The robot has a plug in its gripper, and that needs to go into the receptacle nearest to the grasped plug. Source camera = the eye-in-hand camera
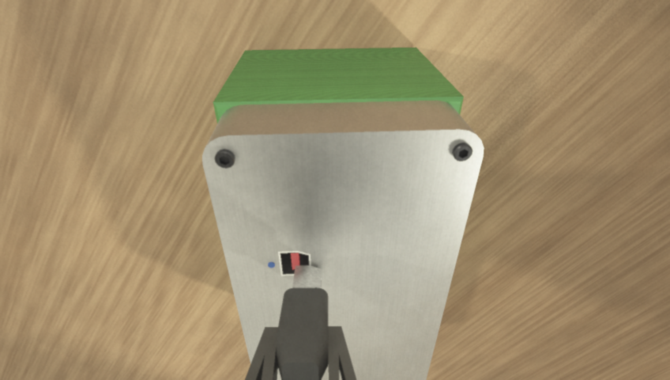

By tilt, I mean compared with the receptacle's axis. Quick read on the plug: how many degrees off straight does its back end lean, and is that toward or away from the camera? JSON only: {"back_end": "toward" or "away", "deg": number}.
{"back_end": "toward", "deg": 11}
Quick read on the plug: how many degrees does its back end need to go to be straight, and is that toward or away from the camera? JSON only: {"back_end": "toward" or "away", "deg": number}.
{"back_end": "away", "deg": 11}
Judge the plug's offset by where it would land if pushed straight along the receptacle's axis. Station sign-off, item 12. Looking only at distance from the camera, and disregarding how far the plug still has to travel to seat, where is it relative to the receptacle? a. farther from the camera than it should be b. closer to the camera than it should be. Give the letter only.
a
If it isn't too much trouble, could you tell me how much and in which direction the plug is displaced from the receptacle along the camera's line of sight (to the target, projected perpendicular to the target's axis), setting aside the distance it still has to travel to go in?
4.3 mm away from the camera
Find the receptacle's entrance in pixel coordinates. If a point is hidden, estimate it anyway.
(295, 263)
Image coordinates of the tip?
(308, 276)
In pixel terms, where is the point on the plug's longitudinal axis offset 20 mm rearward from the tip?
(304, 327)
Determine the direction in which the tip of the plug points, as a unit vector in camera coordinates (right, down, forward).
[-0.02, -0.39, 0.92]
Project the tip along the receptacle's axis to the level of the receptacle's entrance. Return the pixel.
(308, 274)
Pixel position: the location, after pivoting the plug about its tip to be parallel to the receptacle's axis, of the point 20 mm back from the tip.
(307, 339)
